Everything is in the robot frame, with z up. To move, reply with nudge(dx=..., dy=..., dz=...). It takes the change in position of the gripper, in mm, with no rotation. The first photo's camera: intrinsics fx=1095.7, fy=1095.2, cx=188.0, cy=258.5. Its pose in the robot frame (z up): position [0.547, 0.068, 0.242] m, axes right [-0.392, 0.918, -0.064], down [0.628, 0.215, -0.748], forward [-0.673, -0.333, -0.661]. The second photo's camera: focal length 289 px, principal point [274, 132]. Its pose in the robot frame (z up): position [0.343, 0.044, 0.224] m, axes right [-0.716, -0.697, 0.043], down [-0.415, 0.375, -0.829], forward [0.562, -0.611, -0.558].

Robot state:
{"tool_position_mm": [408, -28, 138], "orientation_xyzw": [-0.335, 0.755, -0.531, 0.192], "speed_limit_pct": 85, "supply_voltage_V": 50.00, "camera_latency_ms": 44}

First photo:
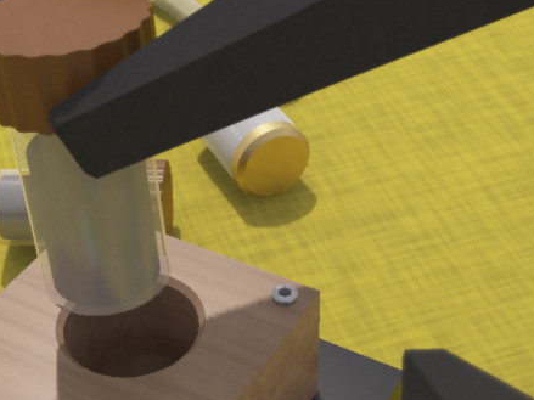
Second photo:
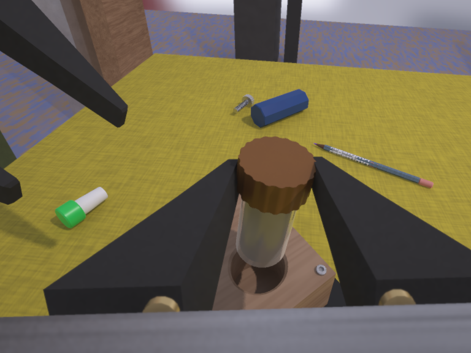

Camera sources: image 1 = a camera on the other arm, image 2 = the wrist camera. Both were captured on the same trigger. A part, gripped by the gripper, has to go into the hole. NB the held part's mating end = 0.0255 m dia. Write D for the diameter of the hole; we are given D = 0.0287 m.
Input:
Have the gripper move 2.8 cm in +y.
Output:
nudge(dx=0, dy=28, dz=0)
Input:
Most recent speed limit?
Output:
85%
